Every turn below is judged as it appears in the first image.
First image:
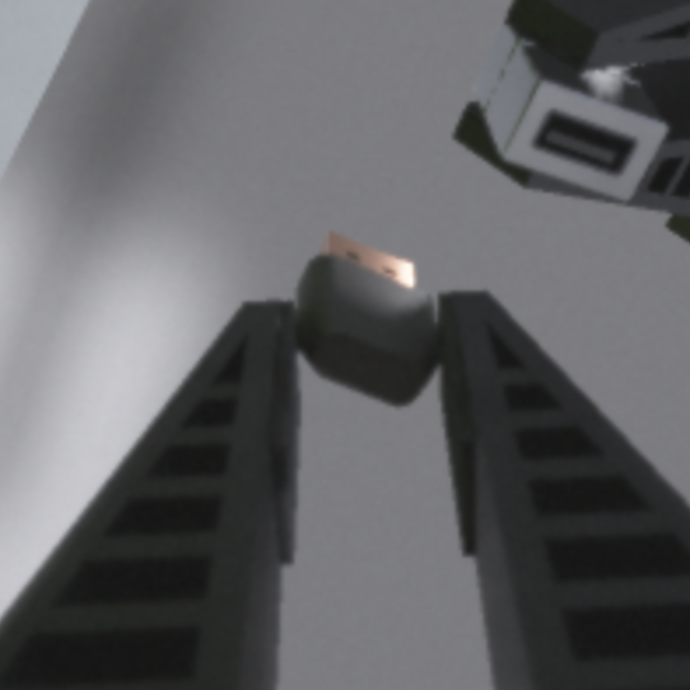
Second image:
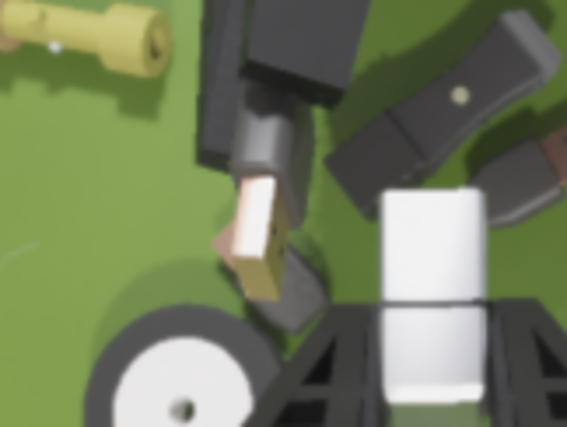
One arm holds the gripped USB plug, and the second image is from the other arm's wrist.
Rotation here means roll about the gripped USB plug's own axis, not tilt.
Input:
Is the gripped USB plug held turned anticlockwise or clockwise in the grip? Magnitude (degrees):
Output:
Clockwise, 27 degrees
